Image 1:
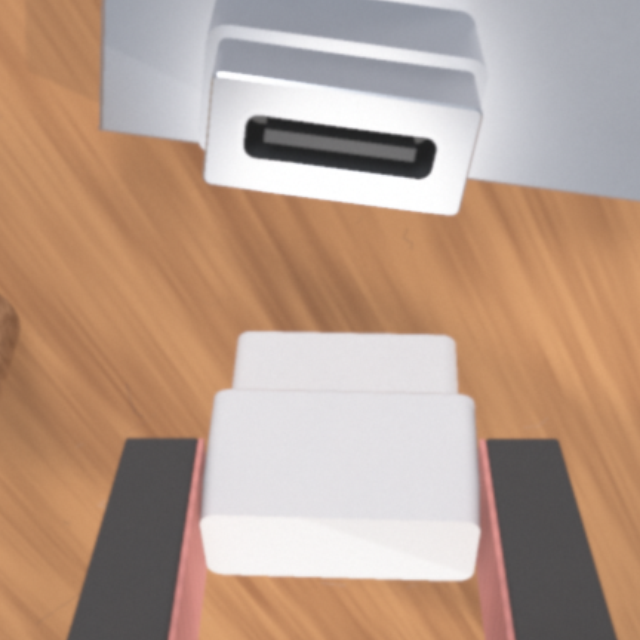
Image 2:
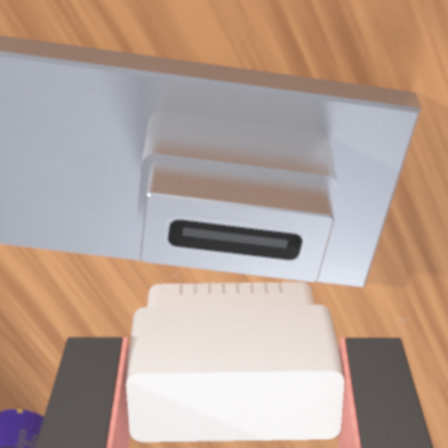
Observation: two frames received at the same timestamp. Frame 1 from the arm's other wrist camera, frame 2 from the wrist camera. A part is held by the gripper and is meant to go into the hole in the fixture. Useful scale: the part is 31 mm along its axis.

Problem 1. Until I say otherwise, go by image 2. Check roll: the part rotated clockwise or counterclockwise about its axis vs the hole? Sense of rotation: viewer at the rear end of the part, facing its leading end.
counterclockwise

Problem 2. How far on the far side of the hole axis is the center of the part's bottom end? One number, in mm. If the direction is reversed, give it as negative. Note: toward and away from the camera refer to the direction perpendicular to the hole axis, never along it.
-11.8

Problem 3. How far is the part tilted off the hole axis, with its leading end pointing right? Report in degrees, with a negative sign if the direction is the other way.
-2

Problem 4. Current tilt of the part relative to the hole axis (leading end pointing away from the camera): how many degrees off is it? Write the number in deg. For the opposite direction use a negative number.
9

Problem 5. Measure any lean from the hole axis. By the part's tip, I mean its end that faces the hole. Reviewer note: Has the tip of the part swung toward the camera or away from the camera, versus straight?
The tip has swung 9° away from the camera.

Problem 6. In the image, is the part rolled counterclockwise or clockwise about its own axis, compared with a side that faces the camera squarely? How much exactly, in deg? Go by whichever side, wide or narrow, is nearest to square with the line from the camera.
2° clockwise

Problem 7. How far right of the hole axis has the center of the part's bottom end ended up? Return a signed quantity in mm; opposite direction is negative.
-0.9

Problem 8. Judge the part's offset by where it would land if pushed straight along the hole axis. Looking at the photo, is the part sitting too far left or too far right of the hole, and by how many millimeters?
Too far left, 0.9 mm
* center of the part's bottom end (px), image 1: (346, 350)
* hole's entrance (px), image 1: (340, 148)
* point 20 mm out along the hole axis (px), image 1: (339, 218)
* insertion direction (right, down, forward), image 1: [0.01, -0.62, 0.79]
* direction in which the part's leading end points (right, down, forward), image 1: [0.04, -0.74, 0.68]
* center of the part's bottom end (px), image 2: (230, 299)
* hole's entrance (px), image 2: (235, 240)
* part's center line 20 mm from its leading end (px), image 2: (233, 365)
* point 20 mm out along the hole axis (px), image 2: (235, 299)
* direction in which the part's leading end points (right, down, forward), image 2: [-0.01, -0.48, 0.88]
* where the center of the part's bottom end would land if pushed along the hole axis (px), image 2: (230, 194)
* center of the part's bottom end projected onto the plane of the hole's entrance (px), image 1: (345, 215)
